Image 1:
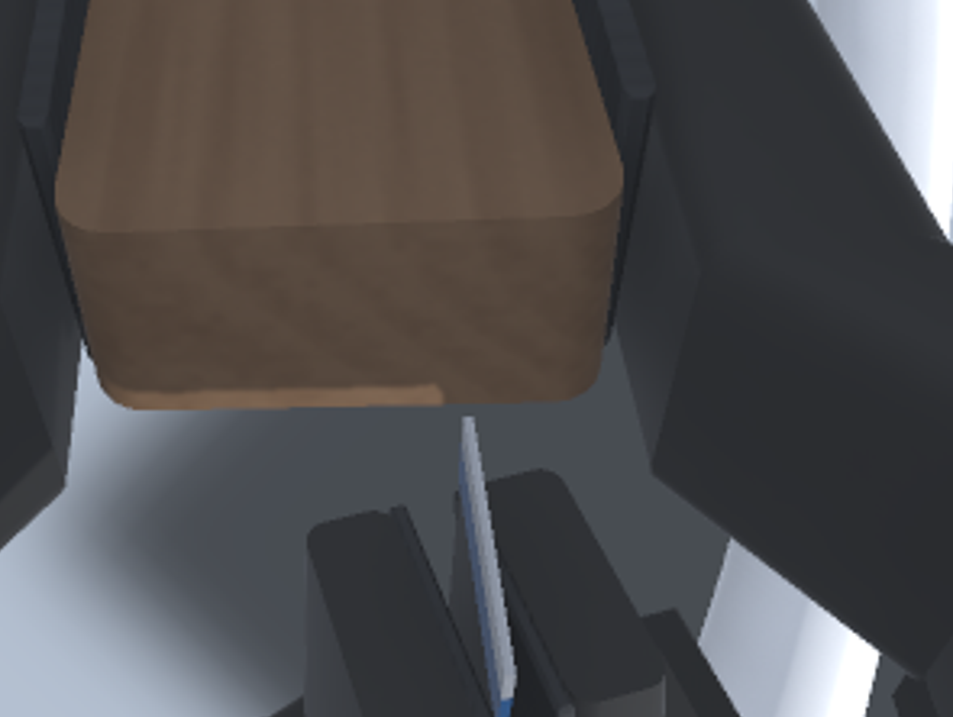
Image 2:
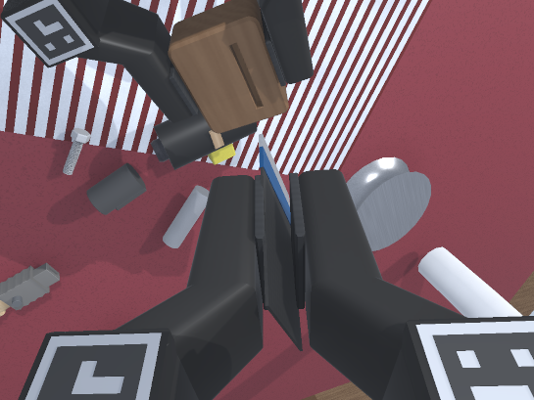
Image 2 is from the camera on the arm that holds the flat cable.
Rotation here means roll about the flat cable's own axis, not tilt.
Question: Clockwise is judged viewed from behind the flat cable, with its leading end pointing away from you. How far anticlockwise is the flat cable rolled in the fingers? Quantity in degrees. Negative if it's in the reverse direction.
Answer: +14
